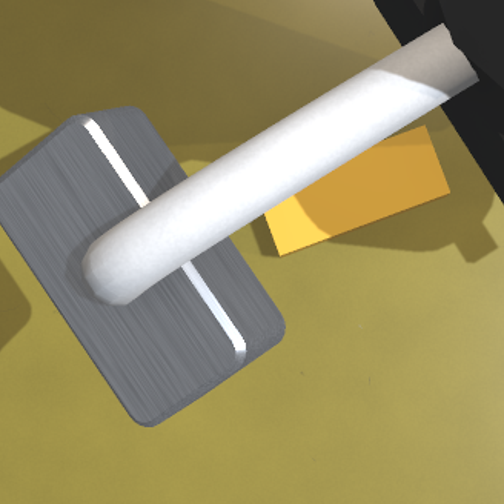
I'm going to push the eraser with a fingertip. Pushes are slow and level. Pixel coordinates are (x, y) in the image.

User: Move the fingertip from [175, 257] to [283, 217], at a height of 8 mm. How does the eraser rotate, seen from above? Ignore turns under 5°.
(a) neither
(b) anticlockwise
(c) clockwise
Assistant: a
